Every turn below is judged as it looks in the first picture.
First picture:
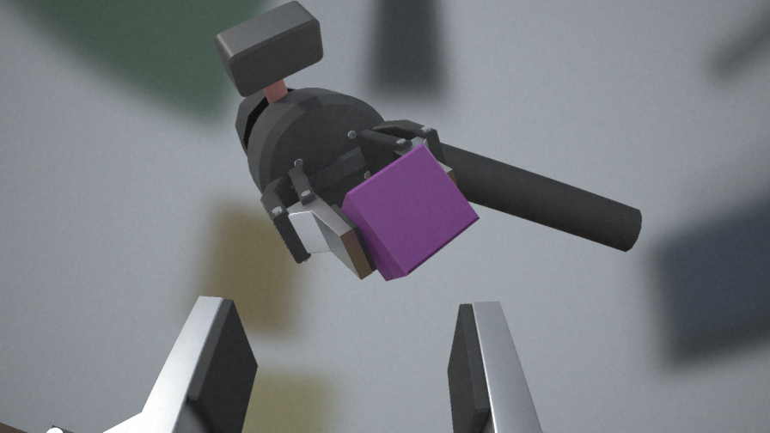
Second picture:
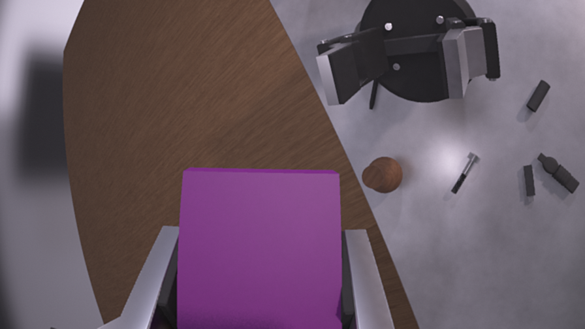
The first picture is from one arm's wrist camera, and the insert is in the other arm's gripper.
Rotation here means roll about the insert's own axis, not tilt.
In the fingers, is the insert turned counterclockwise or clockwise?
counterclockwise
